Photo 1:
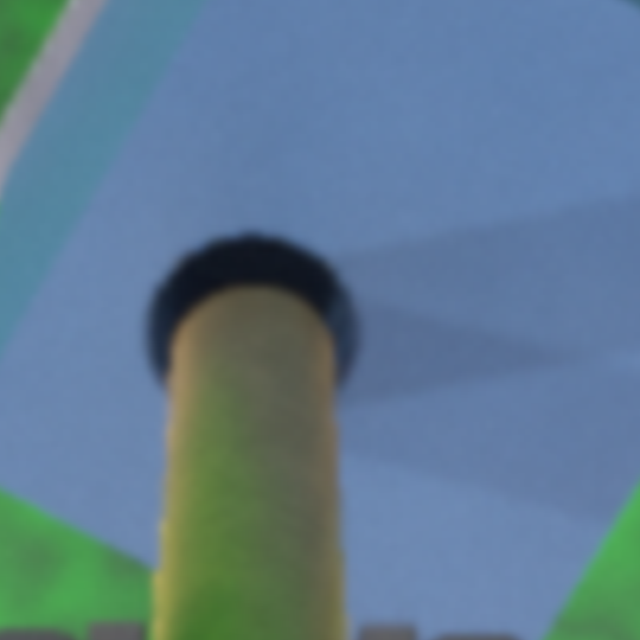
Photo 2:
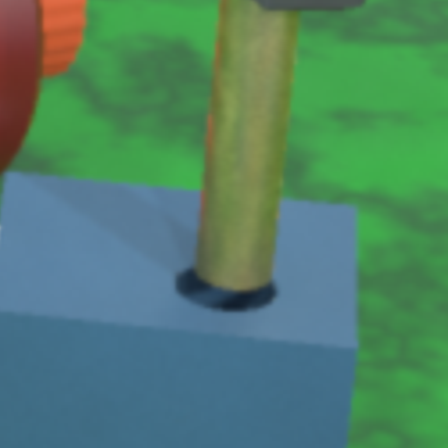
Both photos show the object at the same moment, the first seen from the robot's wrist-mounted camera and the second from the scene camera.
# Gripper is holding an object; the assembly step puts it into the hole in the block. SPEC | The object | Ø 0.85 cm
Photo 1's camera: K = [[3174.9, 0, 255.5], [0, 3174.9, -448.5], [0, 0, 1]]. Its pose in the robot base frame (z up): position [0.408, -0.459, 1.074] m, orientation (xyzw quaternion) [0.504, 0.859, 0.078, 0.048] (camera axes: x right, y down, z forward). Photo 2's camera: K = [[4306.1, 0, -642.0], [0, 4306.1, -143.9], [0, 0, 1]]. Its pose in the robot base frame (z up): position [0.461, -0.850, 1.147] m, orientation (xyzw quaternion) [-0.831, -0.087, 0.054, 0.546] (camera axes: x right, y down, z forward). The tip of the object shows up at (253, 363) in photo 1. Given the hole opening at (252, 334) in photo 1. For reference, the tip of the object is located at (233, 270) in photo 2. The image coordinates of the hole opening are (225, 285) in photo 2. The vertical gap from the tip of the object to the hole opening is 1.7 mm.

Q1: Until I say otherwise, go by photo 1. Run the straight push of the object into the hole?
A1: No. Shift the object 0.9 mm nearer to the camera. Then slide it straight in.
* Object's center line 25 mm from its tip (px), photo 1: (251, 610)
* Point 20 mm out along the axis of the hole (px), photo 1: (249, 517)
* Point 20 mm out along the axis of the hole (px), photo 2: (241, 122)
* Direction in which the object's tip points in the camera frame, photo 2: [-0.01, 0.92, 0.39]
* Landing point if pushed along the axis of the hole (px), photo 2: (232, 284)
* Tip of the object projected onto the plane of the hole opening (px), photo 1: (253, 350)
